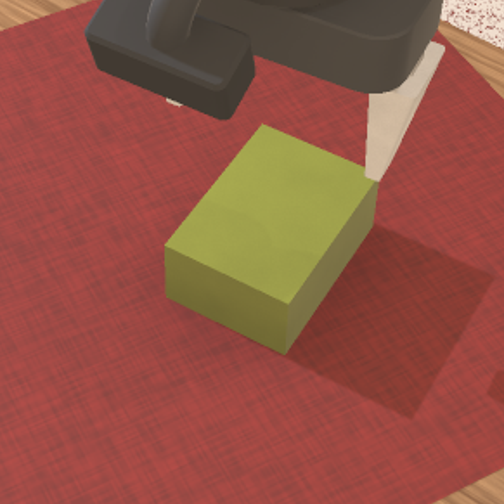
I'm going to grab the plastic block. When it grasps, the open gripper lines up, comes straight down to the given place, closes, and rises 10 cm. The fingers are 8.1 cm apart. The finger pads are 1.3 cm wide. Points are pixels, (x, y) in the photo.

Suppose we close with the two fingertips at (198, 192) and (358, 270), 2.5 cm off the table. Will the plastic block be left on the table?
No
